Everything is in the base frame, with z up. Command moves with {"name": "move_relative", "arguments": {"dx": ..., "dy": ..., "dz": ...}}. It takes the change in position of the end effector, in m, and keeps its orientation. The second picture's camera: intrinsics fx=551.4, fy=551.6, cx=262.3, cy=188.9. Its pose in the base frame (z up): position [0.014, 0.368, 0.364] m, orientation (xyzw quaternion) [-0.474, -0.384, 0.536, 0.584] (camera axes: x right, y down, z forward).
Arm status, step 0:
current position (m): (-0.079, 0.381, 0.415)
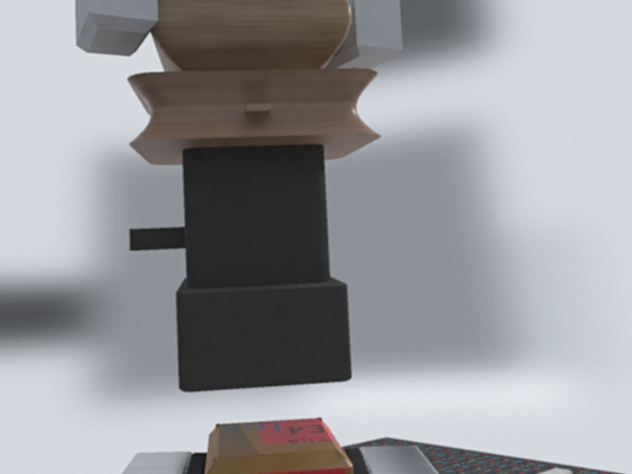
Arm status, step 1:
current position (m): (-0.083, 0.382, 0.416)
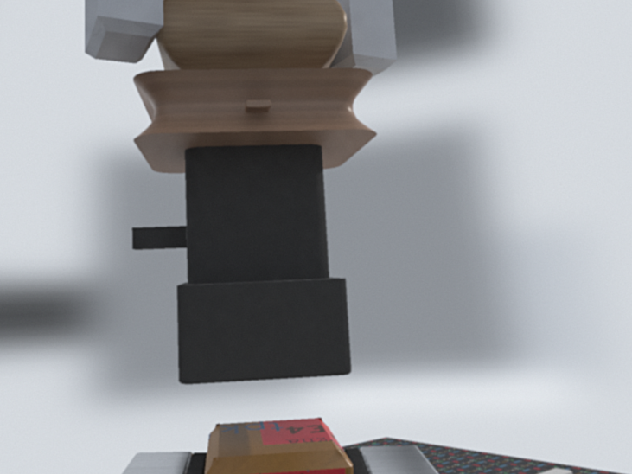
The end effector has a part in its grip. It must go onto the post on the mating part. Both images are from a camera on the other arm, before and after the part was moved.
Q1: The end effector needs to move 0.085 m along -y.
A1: {"name": "move_relative", "arguments": {"dx": 0.000, "dy": -0.085, "dz": 0.000}}
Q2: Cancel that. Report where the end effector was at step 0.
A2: (-0.079, 0.381, 0.415)
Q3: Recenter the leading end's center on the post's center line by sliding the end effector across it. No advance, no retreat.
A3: {"name": "move_relative", "arguments": {"dx": 0.006, "dy": 0.001, "dz": -0.001}}
